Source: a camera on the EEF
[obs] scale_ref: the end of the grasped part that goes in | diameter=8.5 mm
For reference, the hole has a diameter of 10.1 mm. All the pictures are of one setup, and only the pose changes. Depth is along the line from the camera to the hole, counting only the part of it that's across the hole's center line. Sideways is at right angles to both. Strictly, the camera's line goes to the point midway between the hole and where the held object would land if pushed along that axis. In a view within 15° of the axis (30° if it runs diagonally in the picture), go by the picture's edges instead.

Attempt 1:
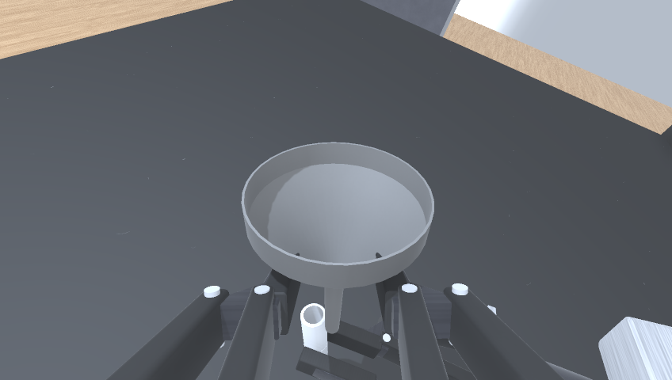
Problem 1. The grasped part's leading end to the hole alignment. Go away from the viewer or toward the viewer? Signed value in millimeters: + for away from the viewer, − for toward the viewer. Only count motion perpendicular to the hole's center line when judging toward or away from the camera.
8

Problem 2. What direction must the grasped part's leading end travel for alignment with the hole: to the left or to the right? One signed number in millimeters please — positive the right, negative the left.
-9
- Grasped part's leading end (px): [332, 327]
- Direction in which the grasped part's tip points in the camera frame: [-0.04, 0.78, 0.62]
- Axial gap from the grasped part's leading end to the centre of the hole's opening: 0 mm

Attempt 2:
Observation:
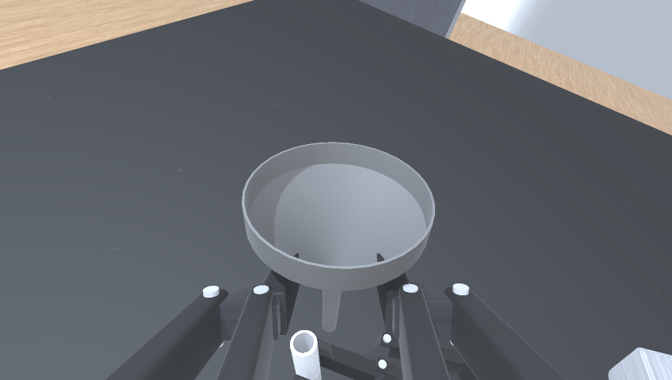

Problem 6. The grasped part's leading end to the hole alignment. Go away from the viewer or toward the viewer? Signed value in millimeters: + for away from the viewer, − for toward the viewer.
-5

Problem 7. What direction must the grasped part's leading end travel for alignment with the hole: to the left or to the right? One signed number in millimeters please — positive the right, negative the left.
-13
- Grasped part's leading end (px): [329, 325]
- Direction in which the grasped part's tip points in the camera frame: [-0.06, 0.77, 0.63]
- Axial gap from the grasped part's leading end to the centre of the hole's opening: 3 mm

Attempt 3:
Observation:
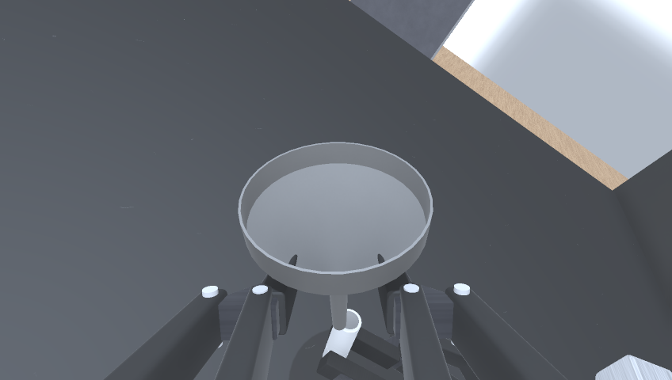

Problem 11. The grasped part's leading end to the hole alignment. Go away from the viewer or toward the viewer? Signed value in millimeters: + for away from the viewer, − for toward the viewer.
5

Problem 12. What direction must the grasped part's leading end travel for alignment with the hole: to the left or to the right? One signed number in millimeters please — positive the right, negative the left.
4
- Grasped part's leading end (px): [339, 323]
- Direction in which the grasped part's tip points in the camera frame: [0.01, 0.76, 0.65]
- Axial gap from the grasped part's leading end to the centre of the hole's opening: 2 mm

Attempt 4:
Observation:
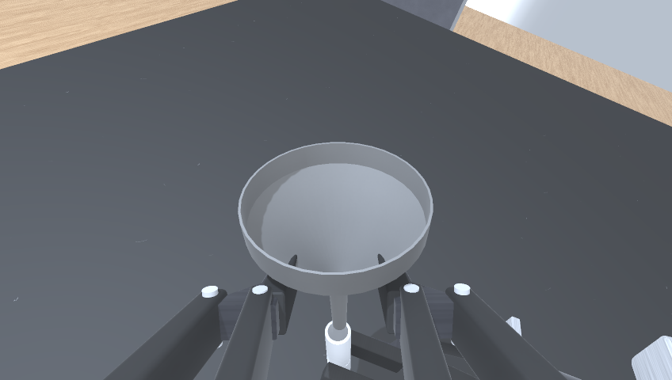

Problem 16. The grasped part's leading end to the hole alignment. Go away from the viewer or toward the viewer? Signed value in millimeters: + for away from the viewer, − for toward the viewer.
-2

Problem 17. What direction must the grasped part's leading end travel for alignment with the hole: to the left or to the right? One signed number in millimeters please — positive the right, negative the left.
-1
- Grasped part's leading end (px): [339, 323]
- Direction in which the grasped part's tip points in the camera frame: [0.01, 0.76, 0.65]
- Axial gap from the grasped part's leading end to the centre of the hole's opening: 4 mm

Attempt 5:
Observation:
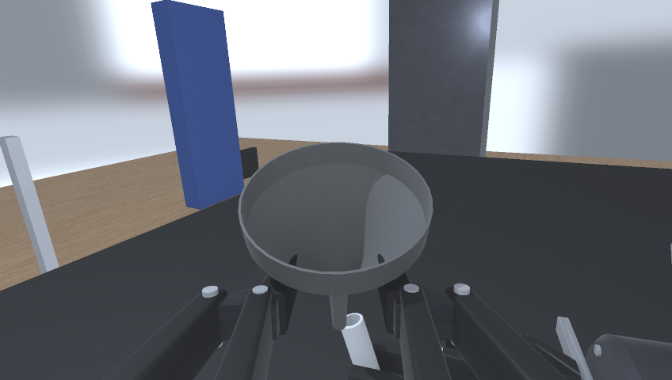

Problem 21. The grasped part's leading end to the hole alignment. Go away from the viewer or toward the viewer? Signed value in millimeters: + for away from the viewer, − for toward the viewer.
10

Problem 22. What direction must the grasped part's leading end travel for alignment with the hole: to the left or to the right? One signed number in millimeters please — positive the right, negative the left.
6
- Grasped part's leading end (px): [339, 323]
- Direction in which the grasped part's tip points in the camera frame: [0.01, 0.76, 0.65]
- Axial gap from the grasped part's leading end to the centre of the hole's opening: 6 mm

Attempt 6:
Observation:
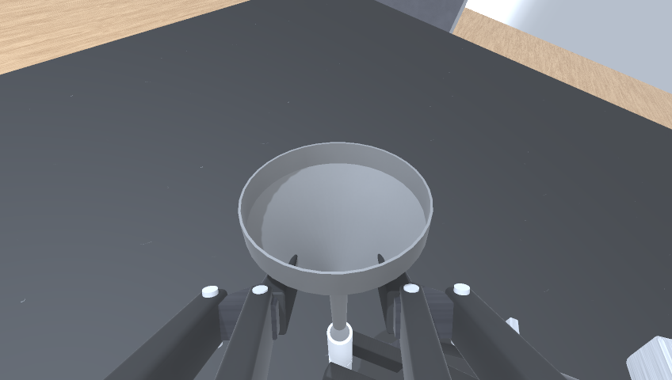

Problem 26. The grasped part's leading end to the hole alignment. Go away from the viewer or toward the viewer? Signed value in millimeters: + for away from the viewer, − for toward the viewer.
0

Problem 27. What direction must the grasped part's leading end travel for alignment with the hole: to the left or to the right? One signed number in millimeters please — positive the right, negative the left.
0
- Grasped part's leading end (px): [339, 323]
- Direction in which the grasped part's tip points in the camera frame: [0.01, 0.76, 0.65]
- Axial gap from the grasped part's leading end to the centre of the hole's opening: 8 mm

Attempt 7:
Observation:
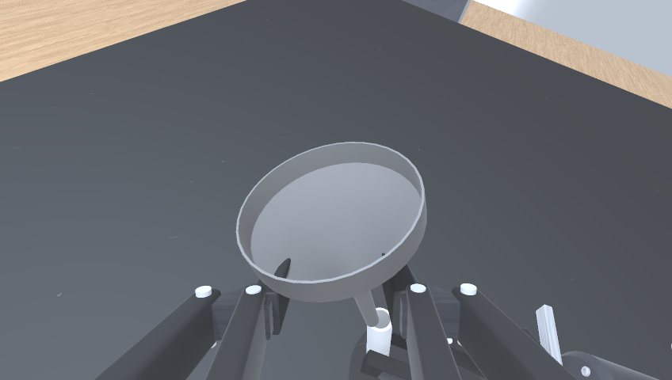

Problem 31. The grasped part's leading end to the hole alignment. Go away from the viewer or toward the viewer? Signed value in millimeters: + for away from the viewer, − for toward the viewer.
3

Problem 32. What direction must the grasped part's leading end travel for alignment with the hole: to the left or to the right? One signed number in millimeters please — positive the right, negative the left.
4
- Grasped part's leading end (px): [372, 320]
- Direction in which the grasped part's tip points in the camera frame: [0.24, 0.72, 0.65]
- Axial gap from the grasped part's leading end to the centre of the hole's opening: 4 mm

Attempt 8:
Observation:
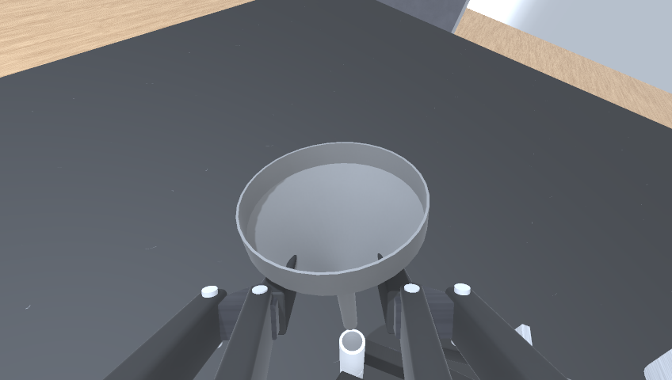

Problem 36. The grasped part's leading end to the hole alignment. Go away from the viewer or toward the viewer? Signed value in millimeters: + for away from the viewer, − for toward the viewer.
-5

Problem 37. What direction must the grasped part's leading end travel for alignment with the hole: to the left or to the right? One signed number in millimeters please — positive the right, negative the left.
1
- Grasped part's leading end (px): [350, 323]
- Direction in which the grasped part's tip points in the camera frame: [0.09, 0.76, 0.65]
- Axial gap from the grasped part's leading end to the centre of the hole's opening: 9 mm
